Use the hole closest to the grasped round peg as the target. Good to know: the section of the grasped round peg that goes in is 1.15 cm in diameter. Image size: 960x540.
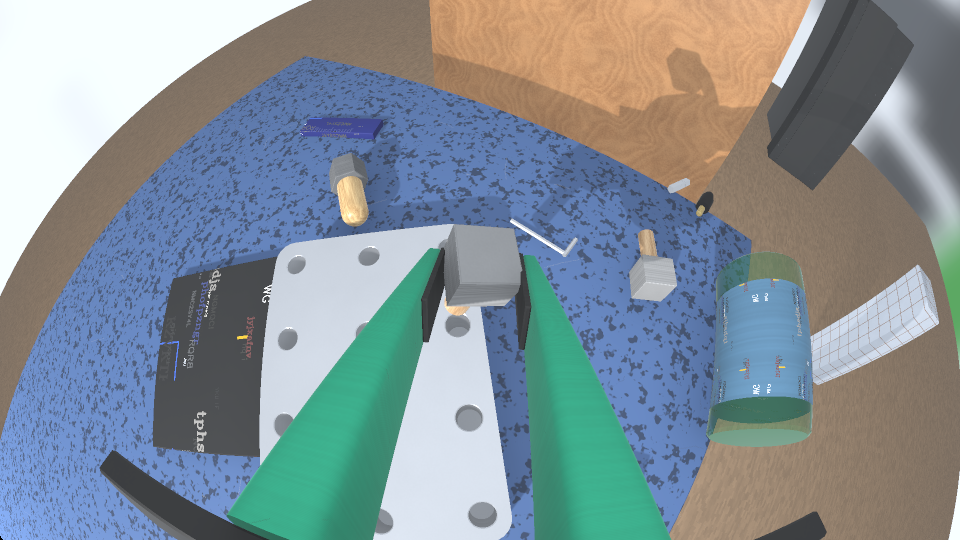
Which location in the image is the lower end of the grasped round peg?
(456, 303)
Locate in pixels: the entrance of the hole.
(457, 324)
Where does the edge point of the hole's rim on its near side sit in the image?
(458, 336)
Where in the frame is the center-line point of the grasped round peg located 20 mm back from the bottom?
(468, 285)
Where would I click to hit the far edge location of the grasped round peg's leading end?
(455, 291)
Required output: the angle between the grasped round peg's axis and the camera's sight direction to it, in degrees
26
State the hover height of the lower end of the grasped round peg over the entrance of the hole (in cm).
2.18
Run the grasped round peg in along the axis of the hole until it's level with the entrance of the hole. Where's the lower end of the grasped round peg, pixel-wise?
(458, 320)
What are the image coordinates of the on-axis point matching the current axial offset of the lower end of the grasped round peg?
(455, 307)
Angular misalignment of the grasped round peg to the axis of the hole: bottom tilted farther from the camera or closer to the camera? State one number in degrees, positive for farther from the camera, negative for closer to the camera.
3
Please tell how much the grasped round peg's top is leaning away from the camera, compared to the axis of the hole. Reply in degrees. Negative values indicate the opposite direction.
-3
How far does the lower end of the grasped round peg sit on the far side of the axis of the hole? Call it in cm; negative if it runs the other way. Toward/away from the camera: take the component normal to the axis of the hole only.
0.19
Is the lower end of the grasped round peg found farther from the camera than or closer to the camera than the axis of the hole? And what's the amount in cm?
0.19 cm farther
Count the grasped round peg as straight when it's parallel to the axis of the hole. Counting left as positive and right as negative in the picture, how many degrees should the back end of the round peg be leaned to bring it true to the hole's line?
16°
